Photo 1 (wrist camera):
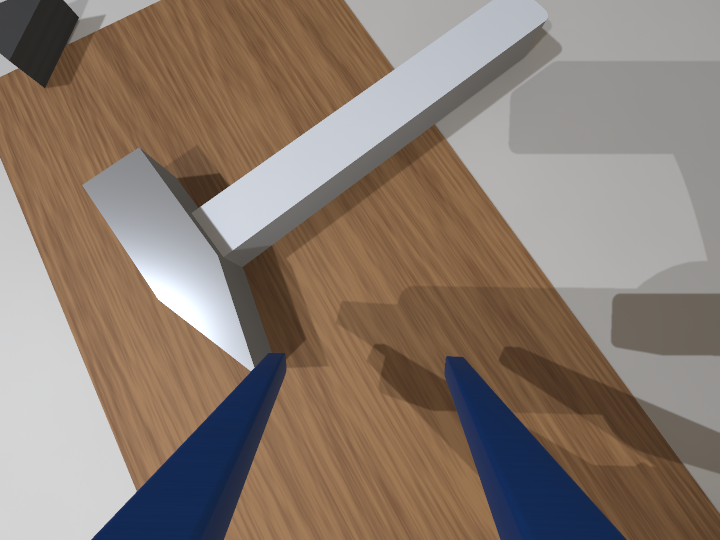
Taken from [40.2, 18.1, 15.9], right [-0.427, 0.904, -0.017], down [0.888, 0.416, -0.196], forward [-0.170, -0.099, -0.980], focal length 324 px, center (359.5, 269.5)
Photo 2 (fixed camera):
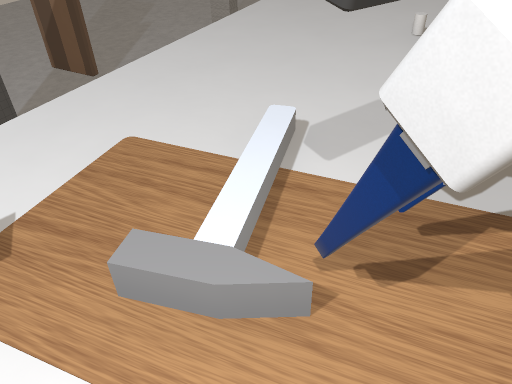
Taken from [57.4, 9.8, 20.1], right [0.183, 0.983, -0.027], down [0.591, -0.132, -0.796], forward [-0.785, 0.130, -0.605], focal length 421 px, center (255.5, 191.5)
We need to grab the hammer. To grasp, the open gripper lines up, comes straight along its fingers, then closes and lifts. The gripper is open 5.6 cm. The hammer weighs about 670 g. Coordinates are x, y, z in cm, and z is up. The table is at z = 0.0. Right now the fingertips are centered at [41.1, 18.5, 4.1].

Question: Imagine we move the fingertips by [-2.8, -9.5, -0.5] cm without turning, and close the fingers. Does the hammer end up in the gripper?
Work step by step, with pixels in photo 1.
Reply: Open fingertips: [119, 195] and [253, 196]
Their height above the table: 3.6 cm
Way in: clear.
Between the pads: nothing. They close 0.5 cm short of it.
Answer: No.
